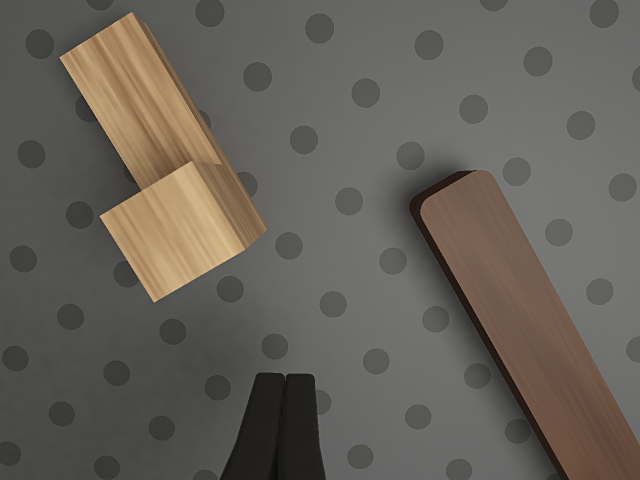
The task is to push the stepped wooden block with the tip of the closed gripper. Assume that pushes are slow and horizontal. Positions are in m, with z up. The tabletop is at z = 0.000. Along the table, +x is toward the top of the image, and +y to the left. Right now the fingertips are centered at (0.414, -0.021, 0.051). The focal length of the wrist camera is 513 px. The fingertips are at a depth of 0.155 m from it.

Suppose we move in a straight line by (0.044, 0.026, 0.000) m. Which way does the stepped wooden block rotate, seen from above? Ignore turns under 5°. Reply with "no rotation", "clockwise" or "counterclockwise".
no rotation
